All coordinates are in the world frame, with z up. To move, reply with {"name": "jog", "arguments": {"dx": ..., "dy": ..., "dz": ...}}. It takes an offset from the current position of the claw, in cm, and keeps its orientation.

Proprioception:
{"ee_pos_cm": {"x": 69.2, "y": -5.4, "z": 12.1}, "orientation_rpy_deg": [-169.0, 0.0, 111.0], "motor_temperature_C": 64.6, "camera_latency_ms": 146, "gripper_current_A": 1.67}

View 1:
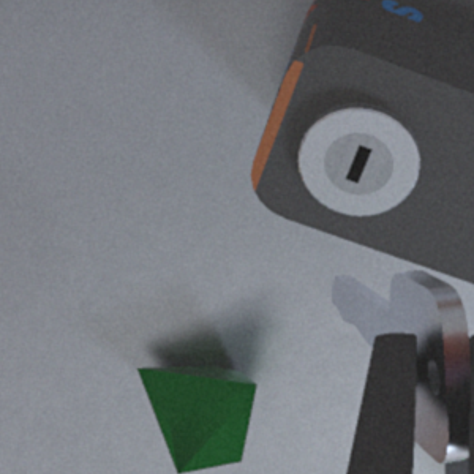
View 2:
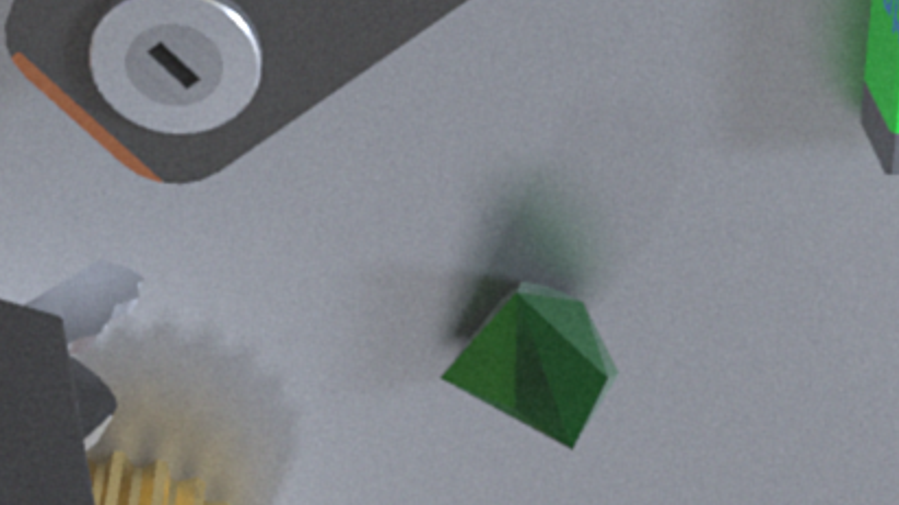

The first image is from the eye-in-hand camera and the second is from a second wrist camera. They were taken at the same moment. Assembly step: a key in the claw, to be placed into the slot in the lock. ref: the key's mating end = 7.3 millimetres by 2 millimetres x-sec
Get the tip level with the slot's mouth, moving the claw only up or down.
{"name": "jog", "arguments": {"dx": 0.0, "dy": 0.0, "dz": -4.5}}

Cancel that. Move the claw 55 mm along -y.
{"name": "jog", "arguments": {"dx": 0.0, "dy": -5.5, "dz": 0.0}}
